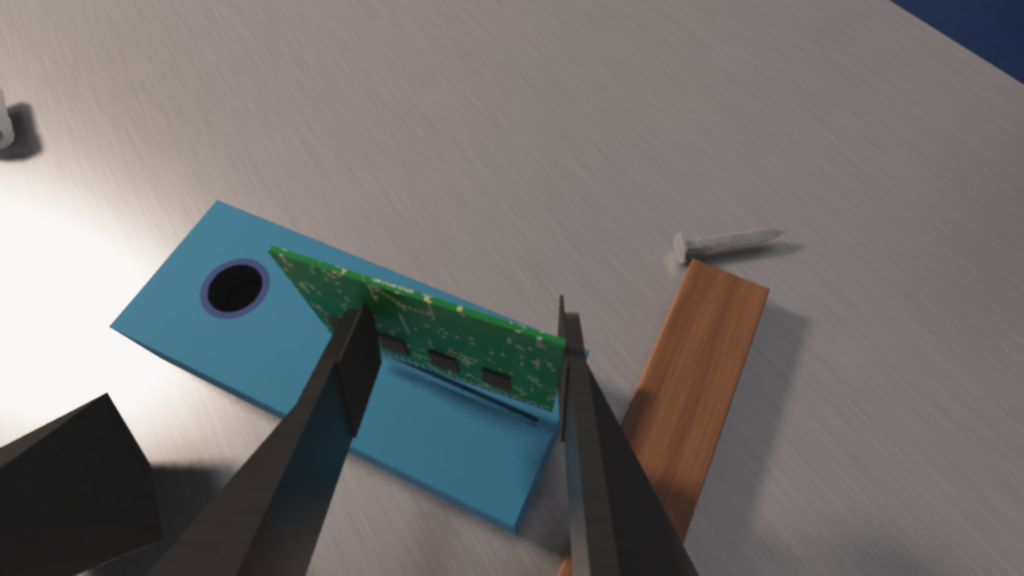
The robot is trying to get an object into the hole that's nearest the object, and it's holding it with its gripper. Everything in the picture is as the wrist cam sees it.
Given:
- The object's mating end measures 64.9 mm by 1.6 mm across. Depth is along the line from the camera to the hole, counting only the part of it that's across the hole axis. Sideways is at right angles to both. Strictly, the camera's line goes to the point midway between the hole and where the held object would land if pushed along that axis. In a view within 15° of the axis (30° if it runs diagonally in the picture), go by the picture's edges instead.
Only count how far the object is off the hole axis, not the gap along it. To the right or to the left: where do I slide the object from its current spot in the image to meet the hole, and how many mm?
To the left, 2.2 mm

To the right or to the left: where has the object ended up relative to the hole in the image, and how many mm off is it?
To the right, 2.2 mm

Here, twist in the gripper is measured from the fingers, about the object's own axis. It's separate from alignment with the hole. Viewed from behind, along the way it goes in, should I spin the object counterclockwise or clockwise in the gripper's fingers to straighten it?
counterclockwise

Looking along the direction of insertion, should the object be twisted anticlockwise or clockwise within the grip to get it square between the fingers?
anticlockwise

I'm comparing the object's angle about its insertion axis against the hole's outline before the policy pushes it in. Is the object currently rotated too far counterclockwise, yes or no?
Yes.

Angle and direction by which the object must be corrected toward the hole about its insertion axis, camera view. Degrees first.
5° clockwise

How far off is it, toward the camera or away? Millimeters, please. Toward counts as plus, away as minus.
+3.5 mm

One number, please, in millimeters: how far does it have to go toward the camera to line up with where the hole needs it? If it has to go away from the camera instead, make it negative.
-3.5 mm

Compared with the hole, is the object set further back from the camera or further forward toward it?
Further forward
